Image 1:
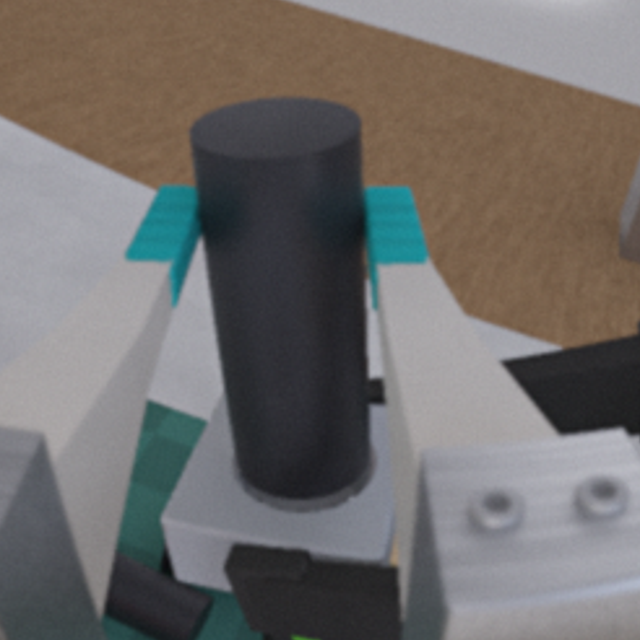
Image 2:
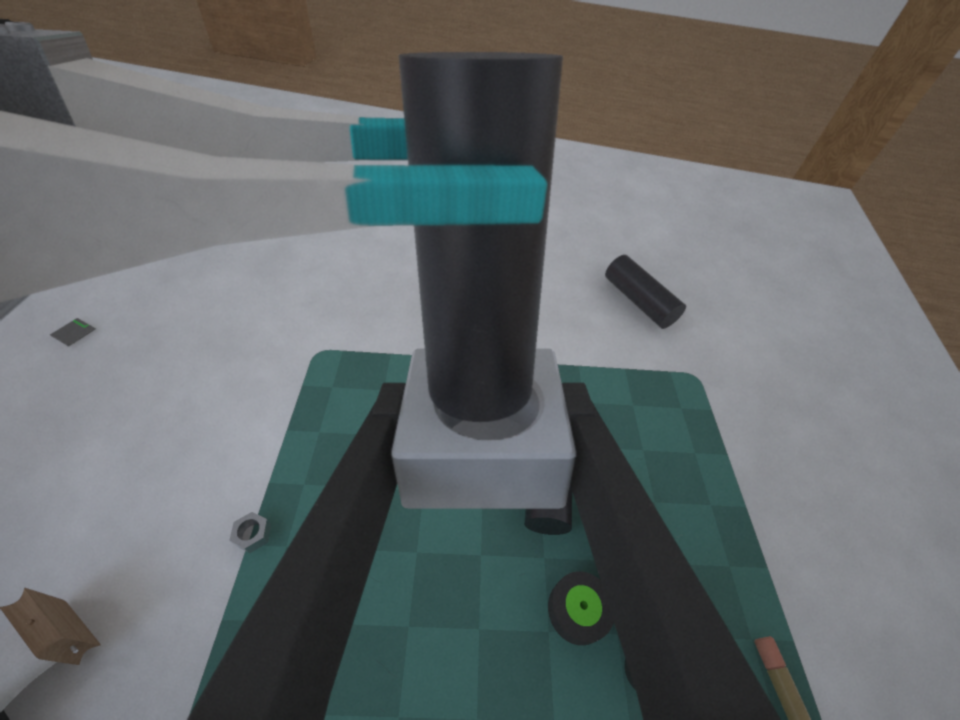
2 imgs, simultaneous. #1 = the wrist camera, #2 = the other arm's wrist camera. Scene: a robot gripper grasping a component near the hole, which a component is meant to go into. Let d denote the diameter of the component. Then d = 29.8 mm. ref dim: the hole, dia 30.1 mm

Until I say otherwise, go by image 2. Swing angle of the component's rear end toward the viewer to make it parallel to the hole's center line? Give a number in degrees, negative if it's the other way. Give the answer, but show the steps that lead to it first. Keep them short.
If it were straight, the component would be seen about 48° from end-on
It's seen about 50° from end-on
Its rear end leans 50 - 48 = 2° away from the viewer, so its tip points toward the viewer
=> 2
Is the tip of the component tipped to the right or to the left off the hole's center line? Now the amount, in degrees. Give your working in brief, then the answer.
Tip at [480, 385]
50 mm back along its center line: [480, 211]
If it were straight, that would be at [479, 213]
The difference has a component of 1.3 px to the right
At about 4.56 px/mm, that's 1.3 / 4.56 = 0.3 mm
Its rear end leans asin(0.3 / 50) = 0° that way
=> 0°
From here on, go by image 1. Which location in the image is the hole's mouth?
[304, 459]
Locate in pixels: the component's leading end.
[302, 451]
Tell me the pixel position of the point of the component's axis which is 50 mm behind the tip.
[286, 265]
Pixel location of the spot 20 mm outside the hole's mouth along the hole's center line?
[300, 397]
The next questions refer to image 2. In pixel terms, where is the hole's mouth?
[489, 398]
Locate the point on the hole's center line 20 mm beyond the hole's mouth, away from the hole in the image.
[489, 344]
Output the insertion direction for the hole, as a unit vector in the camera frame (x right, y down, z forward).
[0.00, 0.78, 0.62]
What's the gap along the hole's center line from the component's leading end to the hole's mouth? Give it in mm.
5.5 mm
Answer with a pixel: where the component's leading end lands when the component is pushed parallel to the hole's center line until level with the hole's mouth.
[480, 399]
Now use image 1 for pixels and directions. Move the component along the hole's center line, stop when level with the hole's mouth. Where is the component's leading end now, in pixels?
[303, 467]
